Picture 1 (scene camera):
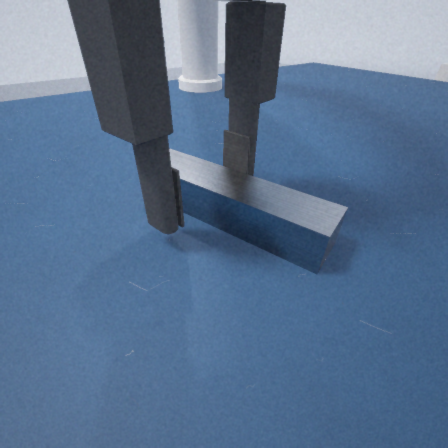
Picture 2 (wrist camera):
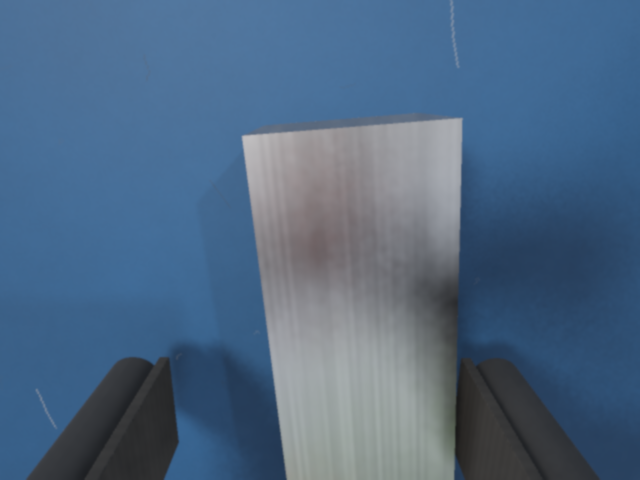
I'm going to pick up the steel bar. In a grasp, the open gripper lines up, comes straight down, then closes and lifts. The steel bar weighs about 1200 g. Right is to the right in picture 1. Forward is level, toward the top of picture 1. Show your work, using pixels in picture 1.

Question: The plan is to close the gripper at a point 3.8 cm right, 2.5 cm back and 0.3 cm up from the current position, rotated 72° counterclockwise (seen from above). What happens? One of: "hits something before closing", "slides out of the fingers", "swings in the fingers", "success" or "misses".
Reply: Open fingertips: (234, 193) and (296, 244)
Their height above the table: 2.0 cm
Way in: a finger hits the steel bar at (220, 184).
Answer: hits something before closing
